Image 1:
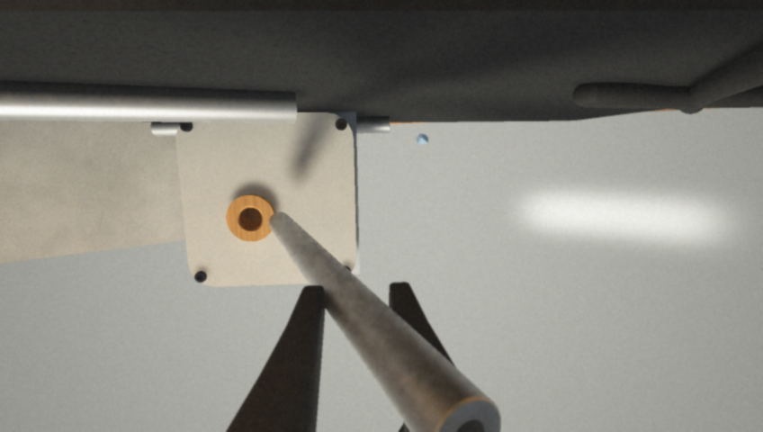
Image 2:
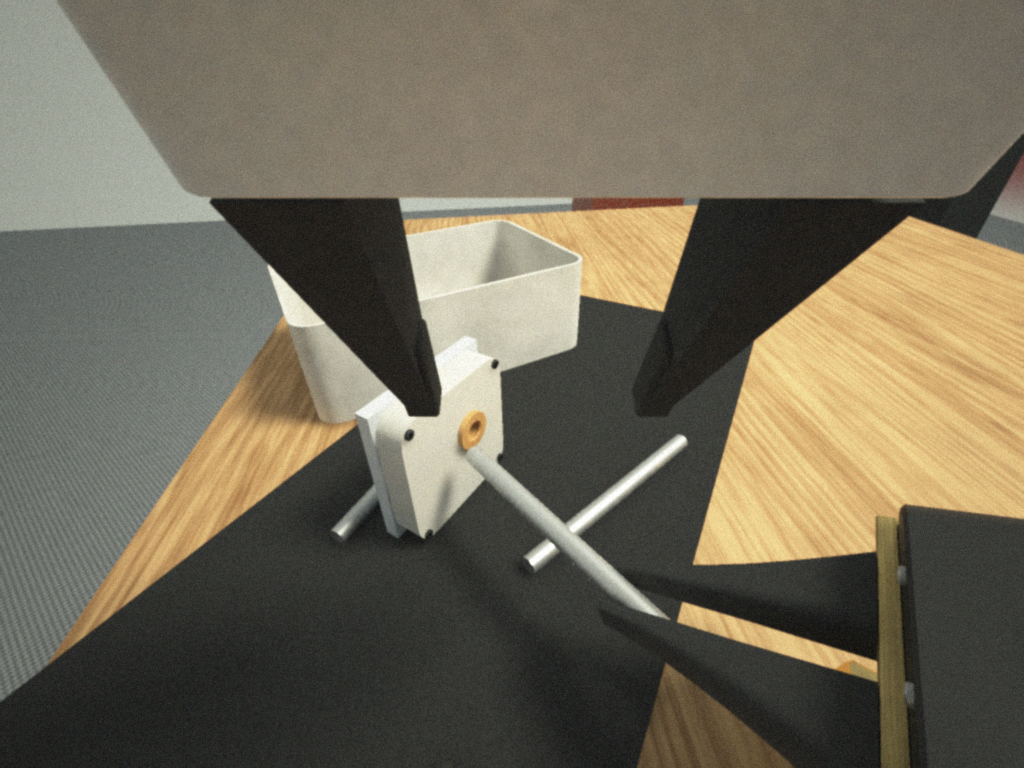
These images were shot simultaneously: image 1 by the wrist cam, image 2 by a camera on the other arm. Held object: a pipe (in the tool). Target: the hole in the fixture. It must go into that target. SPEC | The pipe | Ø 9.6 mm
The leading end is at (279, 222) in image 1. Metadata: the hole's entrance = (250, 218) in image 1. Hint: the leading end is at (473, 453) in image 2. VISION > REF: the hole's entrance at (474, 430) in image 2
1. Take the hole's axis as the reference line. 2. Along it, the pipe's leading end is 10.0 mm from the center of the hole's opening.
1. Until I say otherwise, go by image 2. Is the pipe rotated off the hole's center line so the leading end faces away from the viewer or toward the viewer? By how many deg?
13° away

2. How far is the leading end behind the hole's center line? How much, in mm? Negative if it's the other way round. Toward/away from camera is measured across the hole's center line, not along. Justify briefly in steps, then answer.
Image 2: leading end at (473, 453), hole at (474, 430)
Image 1: leading end at (279, 222), hole at (250, 218)
Let g be the gap along the axis, d the offset away from image 2's camera, and s the offset downward in image 2
s ≈ 11.4 mm
In image 2 it looks 3.8 mm out along the axis: 0.88 g + 0.48 d - 0.01 s = 3.8
In image 1 it looks 8.6 mm across the axis (down is positive): -0.99 d - 0.12 s = 8.6
Solving: g = 9.9 mm, d = -10.1 mm
Final answer: -10.1
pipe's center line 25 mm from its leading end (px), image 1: (290, 234)
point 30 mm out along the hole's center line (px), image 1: (229, 233)
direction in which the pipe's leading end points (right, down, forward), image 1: [-0.40, -0.15, 0.91]
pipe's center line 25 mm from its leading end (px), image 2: (503, 482)
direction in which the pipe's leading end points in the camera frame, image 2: [-0.62, -0.44, 0.65]
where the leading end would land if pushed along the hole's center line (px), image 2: (457, 447)
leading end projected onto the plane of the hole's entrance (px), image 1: (284, 218)
